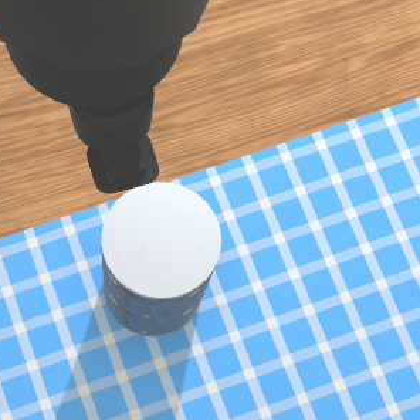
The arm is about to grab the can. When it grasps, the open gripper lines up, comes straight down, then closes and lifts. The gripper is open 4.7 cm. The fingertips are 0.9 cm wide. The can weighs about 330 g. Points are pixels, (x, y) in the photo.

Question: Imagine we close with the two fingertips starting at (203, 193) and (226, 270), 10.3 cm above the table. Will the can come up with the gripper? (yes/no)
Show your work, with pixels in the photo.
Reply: Way in: clear.
The fingers overlap it by 1.9 cm from their tips.
They meet a corner or a slope.
That's too steep for friction to hold.
Answer: no
